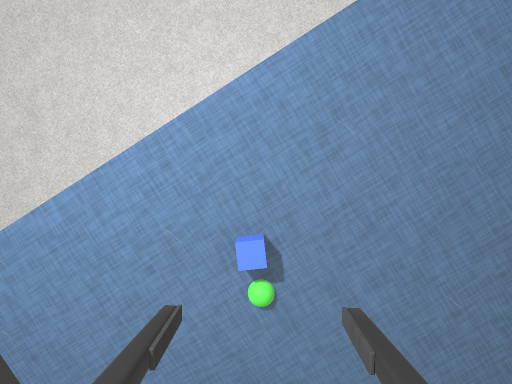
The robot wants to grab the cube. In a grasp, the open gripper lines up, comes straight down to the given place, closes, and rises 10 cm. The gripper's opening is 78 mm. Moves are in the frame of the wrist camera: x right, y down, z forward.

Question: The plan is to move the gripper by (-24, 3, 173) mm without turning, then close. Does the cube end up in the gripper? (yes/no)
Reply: yes
